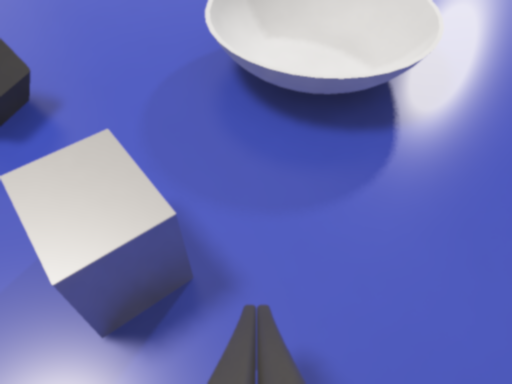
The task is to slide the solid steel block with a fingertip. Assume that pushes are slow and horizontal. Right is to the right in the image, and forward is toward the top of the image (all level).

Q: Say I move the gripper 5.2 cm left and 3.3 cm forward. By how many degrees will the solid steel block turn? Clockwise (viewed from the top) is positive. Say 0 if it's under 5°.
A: 0

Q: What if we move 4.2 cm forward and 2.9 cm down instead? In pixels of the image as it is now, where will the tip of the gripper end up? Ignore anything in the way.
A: (256, 254)

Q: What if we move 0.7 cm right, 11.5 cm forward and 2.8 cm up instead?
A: (271, 62)

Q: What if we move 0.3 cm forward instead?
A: (256, 311)
